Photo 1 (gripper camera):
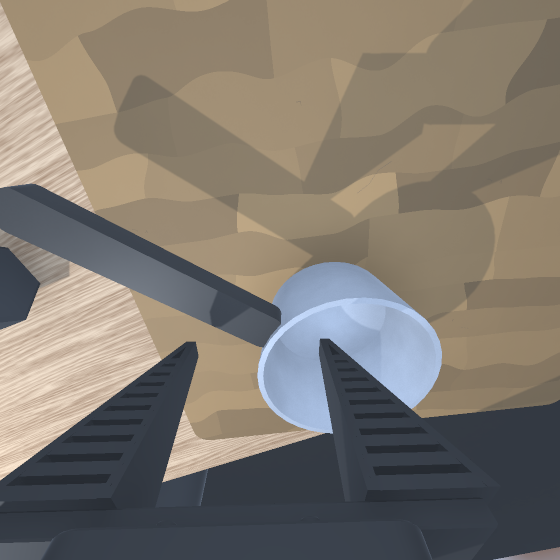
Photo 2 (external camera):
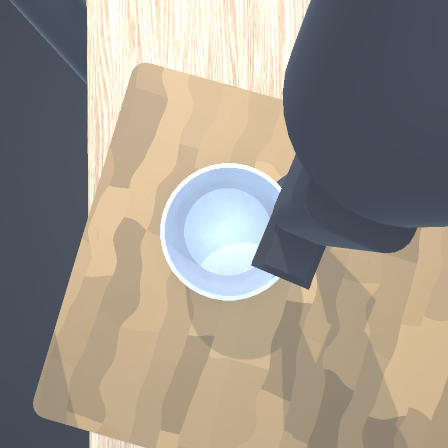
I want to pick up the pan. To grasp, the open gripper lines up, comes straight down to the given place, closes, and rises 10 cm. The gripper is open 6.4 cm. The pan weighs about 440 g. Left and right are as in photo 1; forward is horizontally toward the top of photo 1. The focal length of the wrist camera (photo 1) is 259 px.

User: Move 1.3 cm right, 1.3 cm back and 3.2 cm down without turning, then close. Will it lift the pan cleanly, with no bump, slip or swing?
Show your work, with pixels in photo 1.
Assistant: Open fingertips: (232, 330) and (329, 328)
Their height above the table: 4.1 cm
Way in: clear.
The fingers overlap it by 2.3 cm from their tips.
Width at the pads: 1.0 cm
Once gripped, the pads press on it about 15° from head-on.
Weight: about 440 g
Center of mass: (323, 331), 4.3 cm horizontally from the middle of where it's gripped
That's more twist than the pads can resist.
Answer: No.

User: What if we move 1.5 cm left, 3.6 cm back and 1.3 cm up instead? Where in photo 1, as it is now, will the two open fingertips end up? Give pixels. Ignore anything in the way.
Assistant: (172, 417) and (291, 414)

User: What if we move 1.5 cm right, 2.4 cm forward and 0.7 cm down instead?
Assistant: (223, 302) and (349, 299)

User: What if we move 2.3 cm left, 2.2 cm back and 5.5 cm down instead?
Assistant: (189, 321) and (274, 320)

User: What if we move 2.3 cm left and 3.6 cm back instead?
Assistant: (166, 396) and (276, 394)
